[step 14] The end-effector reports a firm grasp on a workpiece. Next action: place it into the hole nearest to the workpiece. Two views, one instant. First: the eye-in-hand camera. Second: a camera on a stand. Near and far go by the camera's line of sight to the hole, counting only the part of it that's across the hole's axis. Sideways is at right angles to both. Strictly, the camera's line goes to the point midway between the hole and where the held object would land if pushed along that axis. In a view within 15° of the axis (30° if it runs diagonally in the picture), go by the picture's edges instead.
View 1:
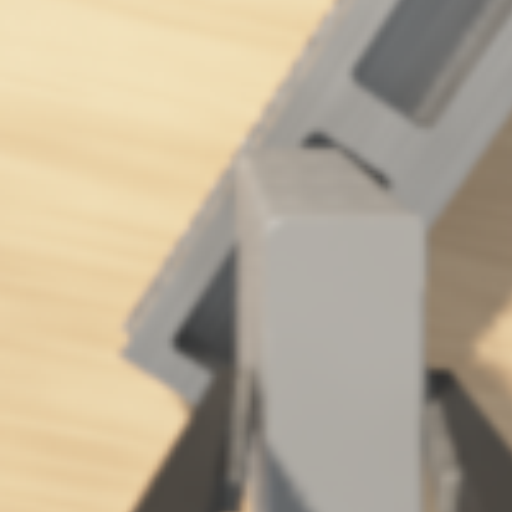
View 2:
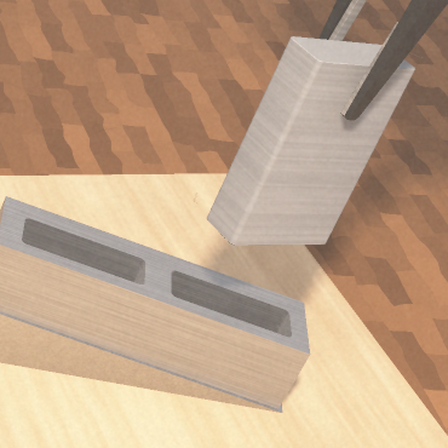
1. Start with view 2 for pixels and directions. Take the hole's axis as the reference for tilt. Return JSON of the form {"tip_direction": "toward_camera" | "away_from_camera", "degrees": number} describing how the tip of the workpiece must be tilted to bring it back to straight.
{"tip_direction": "away_from_camera", "degrees": 3}

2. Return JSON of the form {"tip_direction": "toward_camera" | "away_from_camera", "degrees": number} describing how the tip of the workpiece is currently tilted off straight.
{"tip_direction": "toward_camera", "degrees": 3}

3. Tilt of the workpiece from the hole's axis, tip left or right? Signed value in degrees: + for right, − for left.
2

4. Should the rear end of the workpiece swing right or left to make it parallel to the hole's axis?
right

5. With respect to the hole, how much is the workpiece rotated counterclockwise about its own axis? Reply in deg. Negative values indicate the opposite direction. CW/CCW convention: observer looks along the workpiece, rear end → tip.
34

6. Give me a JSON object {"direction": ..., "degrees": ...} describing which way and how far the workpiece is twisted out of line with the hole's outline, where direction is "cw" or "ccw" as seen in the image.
{"direction": "ccw", "degrees": 34}

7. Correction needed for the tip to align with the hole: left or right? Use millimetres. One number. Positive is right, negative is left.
1.0

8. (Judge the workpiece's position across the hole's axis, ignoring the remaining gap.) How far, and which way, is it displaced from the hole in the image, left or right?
1.0 mm left

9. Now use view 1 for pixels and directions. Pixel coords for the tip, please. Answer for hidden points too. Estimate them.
[291, 297]

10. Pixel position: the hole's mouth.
[280, 265]

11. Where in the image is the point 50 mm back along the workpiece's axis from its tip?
[324, 383]

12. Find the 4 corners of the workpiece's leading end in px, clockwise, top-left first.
[235, 149], [346, 148], [344, 437], [239, 440]

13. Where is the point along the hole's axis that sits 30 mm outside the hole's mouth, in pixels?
[283, 297]

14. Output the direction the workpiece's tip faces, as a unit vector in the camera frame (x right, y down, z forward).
[-0.09, -0.24, 0.97]

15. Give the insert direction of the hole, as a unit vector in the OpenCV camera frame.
[-0.03, -0.23, 0.97]

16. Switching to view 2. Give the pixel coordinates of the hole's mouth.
[231, 303]

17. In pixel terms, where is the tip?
[266, 231]

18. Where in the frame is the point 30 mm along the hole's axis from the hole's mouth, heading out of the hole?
[267, 237]

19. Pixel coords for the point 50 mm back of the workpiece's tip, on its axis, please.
[327, 106]

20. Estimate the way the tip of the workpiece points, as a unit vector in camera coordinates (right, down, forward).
[-0.32, 0.81, 0.48]

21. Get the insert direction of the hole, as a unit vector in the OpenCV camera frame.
[-0.33, 0.78, 0.53]

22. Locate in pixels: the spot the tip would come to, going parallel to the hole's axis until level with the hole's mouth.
[229, 301]

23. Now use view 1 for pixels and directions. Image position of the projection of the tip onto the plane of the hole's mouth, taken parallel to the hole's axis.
[287, 264]
